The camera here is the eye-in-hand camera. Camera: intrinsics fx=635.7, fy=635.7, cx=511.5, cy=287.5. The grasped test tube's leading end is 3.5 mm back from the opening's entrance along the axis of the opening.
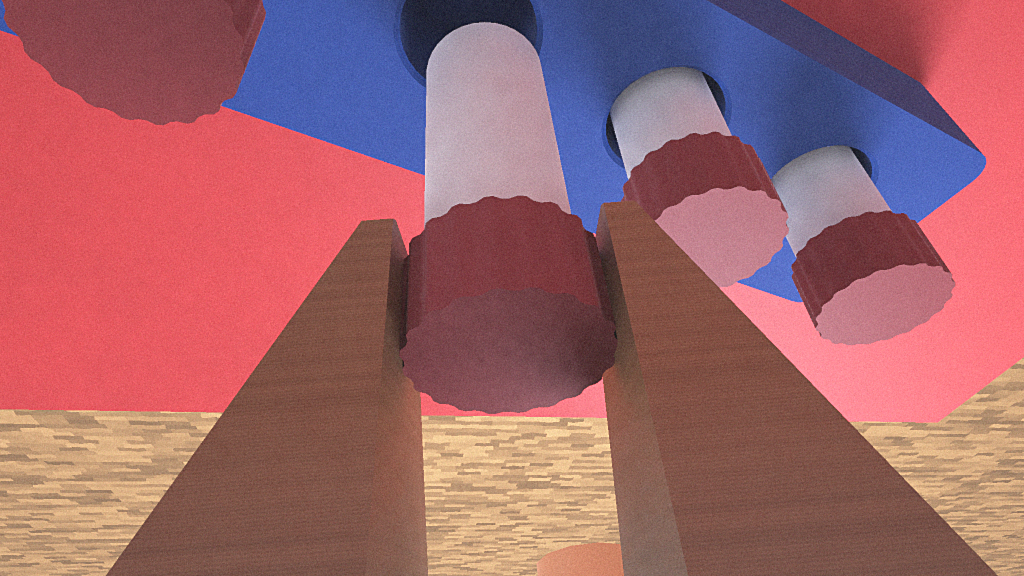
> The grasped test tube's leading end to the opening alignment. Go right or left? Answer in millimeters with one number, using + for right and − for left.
-1.9

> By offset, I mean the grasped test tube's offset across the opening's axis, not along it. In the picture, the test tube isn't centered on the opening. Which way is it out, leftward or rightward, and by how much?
Rightward, 1.9 mm

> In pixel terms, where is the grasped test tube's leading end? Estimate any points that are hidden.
(484, 74)

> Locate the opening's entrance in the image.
(469, 36)

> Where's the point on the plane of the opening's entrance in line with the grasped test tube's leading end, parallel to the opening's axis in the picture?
(483, 61)

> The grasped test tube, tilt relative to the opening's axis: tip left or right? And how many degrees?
1° left

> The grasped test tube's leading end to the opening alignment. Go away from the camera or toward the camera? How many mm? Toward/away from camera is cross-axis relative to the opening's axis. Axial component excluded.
4.0 mm toward

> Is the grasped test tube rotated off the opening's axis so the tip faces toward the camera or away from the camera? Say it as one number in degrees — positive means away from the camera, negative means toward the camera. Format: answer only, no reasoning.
0

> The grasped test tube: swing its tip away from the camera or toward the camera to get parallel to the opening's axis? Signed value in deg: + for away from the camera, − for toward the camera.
0

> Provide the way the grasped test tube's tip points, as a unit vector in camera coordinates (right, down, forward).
[-0.08, -0.76, 0.65]

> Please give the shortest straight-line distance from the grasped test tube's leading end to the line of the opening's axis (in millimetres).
4.5
